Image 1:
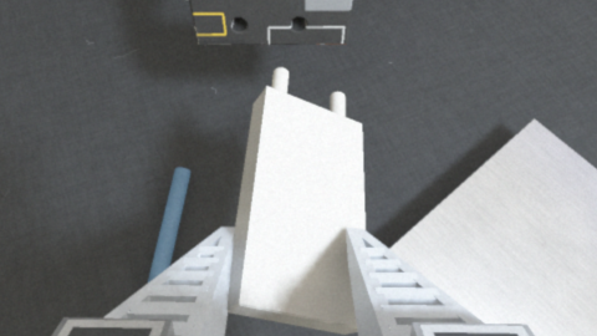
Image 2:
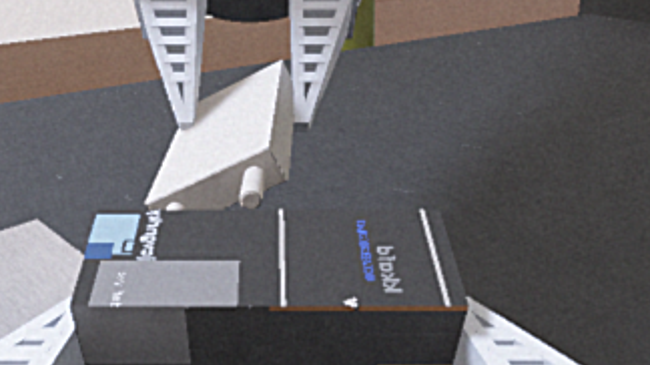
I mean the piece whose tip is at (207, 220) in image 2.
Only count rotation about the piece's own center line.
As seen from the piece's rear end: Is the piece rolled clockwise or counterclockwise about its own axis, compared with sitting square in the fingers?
clockwise

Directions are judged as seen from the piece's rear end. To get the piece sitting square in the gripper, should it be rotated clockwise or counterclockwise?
counterclockwise
